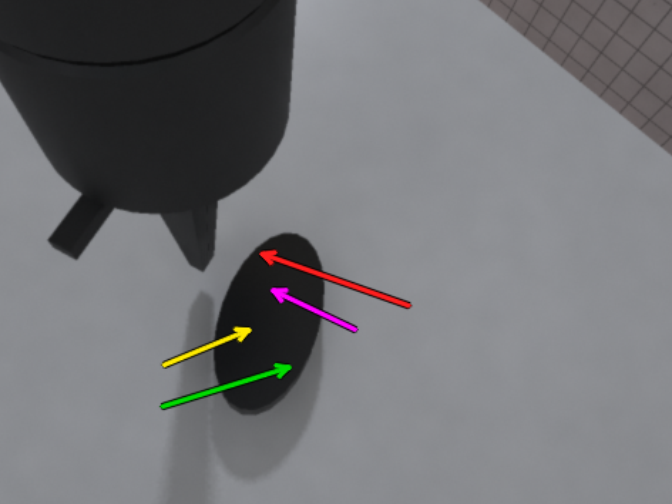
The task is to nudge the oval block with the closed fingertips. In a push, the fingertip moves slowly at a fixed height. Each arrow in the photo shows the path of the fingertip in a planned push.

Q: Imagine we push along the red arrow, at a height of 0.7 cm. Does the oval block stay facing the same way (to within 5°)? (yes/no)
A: no
